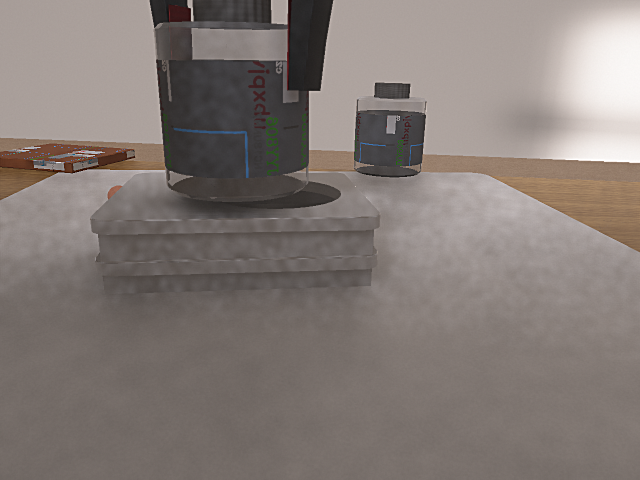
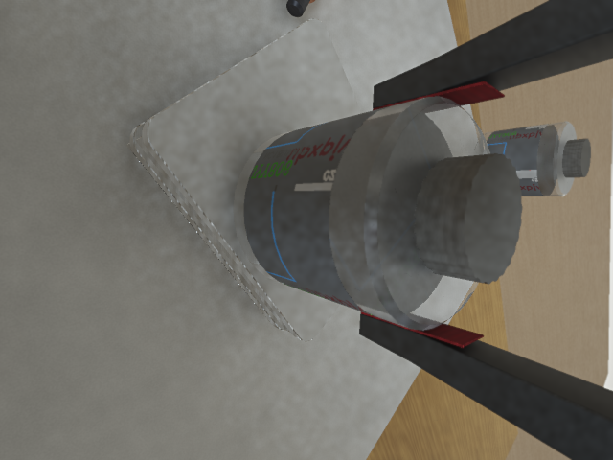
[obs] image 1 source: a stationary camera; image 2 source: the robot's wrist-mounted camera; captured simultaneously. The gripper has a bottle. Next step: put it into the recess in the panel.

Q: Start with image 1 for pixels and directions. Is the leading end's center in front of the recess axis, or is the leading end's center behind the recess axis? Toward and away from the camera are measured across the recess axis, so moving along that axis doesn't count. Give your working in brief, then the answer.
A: Image 1: leading end at (239, 184), recess at (275, 192)
Image 2: leading end at (298, 209), recess at (326, 217)
Let g be the gap along the axis, d the offset away from image 1's camera, and s the offset to the right in image 1
s ≈ -16.5 mm
In image 1 it looks 3.1 mm out along the axis: 0.97 g + 0.22 d + 0.01 s = 3.1
In image 2 it looks -2.5 mm across the axis (down is positive): -0.66 d + 0.75 s = -2.5
Solving: g = 6.8 mm, d = -15.0 mm
Final answer: in front
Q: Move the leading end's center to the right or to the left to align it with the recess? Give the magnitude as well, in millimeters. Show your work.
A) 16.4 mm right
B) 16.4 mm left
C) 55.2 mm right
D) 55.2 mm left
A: Leading end at (239, 184), recess at (275, 192)
Gap along the axis ≈ 6.8 mm
Pushed straight in, it lands at (239, 199)
Its miss has a component of 35.8 px to the left
Scale that way ≈ 2.18 px/mm
Offset = 35.8 / 2.18 = 16.4 mm
Final answer: A
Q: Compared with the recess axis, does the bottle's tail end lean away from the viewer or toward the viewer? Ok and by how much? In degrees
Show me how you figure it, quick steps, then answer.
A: If it were straight, the bottle would be seen about 78° from end-on
It's seen about 77° from end-on
Its tail end leans 78 - 77 = 1° toward the viewer, so its leading end points away from the viewer
Final answer: 1° toward
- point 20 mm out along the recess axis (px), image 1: (275, 150)
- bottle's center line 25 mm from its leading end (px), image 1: (236, 127)
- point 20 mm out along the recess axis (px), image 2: (358, 219)
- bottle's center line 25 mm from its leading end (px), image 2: (341, 211)
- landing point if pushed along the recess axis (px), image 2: (289, 209)
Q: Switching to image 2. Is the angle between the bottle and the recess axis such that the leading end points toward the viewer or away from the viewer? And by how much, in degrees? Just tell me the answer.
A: 1° away
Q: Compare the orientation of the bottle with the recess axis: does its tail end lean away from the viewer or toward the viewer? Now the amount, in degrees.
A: 1° toward
